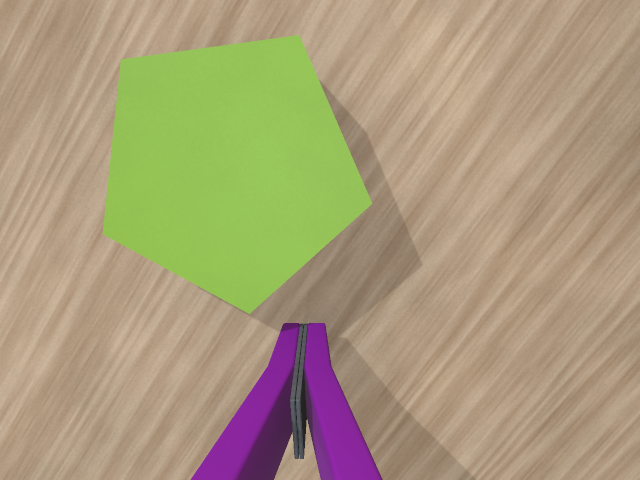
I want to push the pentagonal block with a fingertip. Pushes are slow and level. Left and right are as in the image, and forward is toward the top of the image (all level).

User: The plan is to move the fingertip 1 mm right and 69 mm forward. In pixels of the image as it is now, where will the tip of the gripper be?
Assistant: [306, 150]

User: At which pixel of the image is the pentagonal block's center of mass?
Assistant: [238, 175]

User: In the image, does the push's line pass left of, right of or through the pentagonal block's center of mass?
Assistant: Right of it

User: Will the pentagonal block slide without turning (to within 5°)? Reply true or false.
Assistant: false

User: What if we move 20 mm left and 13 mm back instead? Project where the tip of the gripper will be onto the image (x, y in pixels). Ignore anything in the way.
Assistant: [250, 381]

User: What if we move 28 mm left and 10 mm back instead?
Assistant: [228, 373]
